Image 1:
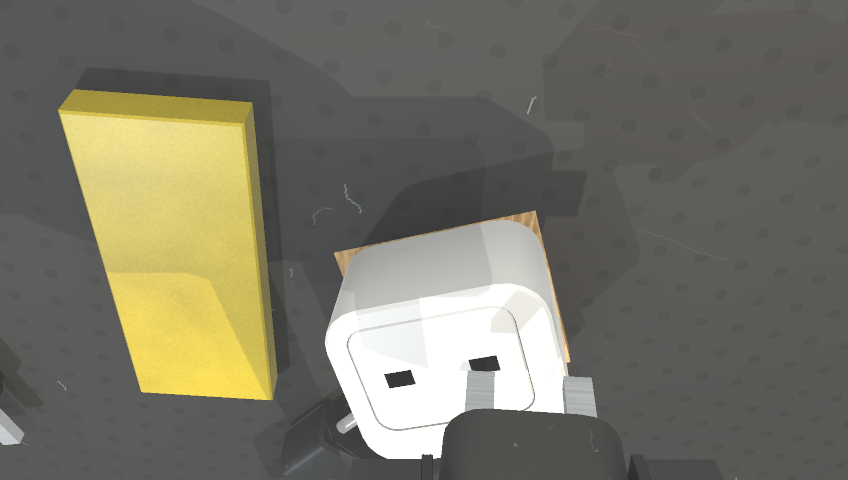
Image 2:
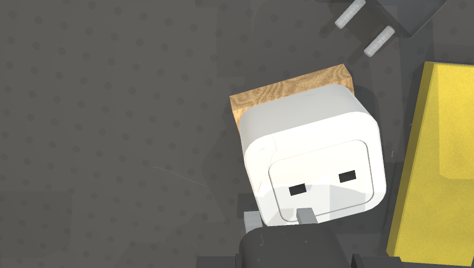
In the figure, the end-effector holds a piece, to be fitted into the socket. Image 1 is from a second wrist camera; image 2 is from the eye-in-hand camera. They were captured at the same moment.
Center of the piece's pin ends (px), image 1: [528, 379]
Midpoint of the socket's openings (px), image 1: [441, 372]
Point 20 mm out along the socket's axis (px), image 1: [436, 429]
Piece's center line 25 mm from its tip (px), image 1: [531, 462]
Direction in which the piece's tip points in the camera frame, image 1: [0.11, -0.52, 0.85]
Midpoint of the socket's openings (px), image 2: [322, 183]
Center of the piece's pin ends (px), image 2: [277, 212]
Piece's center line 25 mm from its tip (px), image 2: [289, 254]
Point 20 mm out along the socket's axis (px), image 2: [335, 212]
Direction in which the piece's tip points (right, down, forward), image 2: [-0.08, -0.44, 0.90]
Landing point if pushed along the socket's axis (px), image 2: [274, 198]
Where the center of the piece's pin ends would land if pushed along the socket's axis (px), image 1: [526, 352]

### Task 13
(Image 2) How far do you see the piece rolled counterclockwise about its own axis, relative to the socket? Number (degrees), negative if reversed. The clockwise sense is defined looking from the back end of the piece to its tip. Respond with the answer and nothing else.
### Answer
-15

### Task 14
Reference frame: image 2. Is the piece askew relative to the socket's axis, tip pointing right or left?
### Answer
Left

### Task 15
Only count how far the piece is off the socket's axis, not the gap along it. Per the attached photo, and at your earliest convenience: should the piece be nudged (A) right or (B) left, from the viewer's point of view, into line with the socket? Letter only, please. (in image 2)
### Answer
A

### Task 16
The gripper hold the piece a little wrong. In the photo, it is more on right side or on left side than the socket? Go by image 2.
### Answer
Left side

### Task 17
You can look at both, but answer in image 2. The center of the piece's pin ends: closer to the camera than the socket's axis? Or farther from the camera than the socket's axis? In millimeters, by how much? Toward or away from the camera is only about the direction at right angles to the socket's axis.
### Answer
Farther, 0.3 mm

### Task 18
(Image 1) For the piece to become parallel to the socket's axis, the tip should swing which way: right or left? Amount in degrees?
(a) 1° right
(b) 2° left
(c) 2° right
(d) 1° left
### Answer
b

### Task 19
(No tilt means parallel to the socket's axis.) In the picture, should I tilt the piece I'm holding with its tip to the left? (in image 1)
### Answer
Yes

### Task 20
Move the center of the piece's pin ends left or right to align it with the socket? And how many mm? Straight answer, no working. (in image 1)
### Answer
Left, 20.9 mm

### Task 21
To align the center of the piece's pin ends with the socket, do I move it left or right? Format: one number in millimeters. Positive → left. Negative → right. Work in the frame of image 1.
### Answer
20.9
